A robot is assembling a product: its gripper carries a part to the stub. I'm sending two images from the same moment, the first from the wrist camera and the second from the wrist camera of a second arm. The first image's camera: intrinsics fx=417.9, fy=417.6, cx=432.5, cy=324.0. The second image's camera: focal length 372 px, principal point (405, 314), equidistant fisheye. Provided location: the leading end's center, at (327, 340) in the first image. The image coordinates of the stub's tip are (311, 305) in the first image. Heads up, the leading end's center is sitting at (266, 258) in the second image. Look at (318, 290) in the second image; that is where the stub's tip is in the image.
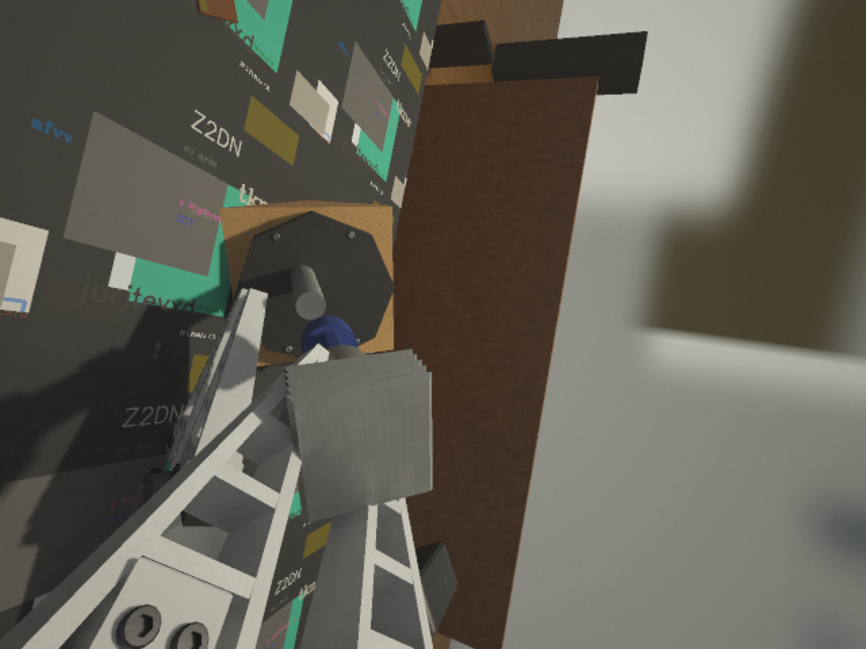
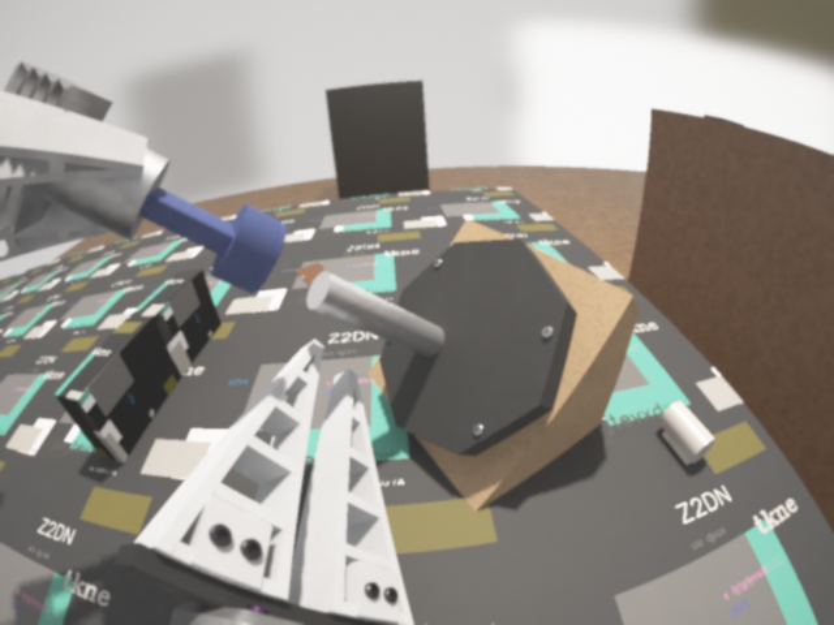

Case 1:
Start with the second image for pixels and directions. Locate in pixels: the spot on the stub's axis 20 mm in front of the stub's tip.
(268, 267)
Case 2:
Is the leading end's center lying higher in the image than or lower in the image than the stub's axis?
higher
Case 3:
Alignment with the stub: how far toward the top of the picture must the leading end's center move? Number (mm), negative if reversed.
-2.2
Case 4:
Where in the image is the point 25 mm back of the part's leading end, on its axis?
(193, 222)
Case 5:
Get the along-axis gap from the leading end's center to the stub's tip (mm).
24.8
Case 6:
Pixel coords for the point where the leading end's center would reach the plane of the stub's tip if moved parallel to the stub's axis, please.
(332, 289)
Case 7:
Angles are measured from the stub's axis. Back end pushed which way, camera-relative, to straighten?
Toward the camera.
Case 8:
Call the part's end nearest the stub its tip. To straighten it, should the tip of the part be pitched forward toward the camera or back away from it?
The tip should be pitched back away from the camera.
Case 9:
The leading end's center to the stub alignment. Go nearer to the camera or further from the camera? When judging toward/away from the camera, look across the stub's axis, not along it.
further
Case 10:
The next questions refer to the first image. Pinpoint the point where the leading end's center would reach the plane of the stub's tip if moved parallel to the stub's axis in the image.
(321, 322)
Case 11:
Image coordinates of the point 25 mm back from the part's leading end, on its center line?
(334, 361)
